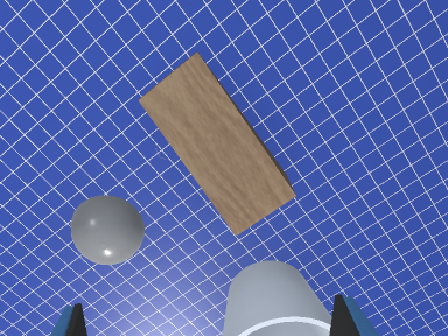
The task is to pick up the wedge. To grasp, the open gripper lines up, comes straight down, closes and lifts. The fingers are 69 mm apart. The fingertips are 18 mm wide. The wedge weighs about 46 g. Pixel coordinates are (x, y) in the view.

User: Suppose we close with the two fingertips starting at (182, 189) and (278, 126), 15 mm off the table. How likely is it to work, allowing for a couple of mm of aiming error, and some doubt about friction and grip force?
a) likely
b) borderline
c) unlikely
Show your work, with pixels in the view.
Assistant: Way in: clear.
The fingers overlap it by 10 mm from their tips.
Width at the pads: 43 mm
Once gripped, the pads press on it head-on.
Weight: about 46 g
Center of mass: (229, 161), 2 mm horizontally from the middle of where it's gripped
The pads can hold that.
Answer: a
